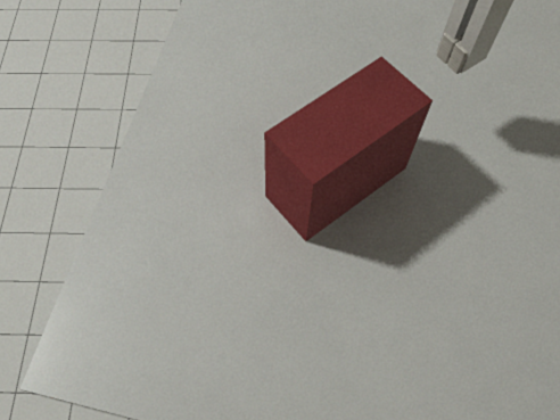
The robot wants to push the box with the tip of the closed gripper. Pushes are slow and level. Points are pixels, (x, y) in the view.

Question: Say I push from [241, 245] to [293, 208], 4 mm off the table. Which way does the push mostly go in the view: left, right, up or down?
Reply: right

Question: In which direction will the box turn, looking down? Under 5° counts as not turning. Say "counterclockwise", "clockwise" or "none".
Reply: none
